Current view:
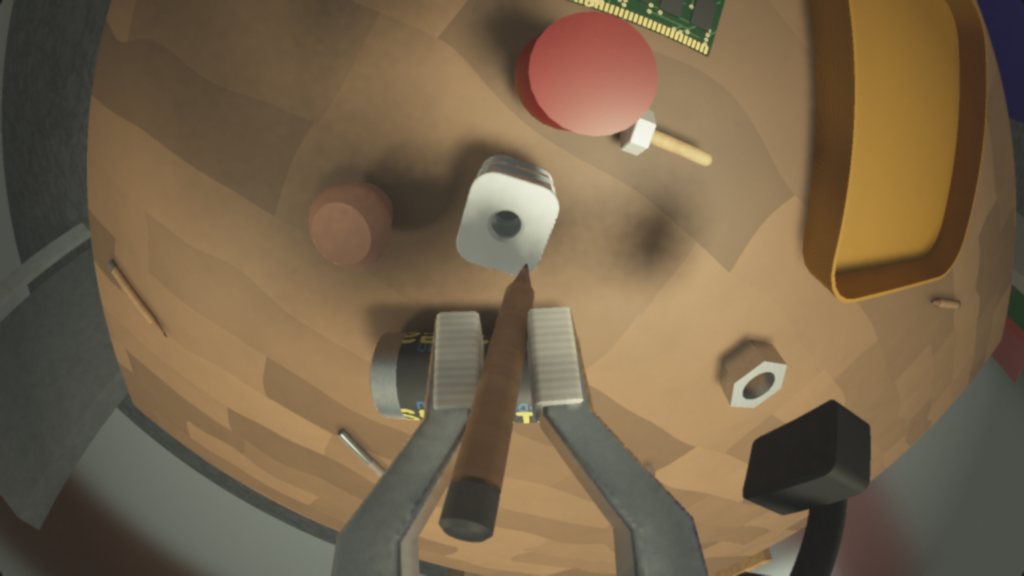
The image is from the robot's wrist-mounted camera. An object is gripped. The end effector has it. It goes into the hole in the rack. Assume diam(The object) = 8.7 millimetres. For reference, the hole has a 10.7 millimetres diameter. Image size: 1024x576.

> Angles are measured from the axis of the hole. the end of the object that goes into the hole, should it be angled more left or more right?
left
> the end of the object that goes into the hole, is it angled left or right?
right
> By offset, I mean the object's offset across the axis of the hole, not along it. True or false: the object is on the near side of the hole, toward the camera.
False
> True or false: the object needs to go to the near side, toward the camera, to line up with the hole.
True
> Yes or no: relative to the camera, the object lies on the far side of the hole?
Yes
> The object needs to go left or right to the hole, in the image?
Left
